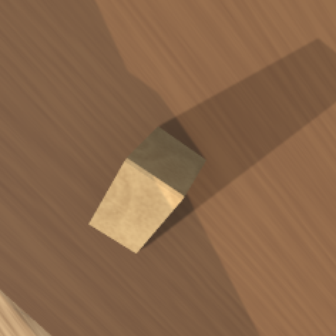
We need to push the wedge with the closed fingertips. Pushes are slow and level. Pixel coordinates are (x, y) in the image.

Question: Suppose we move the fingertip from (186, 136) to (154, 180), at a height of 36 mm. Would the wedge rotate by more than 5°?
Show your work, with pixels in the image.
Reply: In the image, it goes mostly down.
The center of mass is at (148, 189). Projected to the push's height, it's at (137, 204).
The push's line passes through the center of mass.
Pushing down, through the center of mass, slides it with almost no turn.
Answer: No.
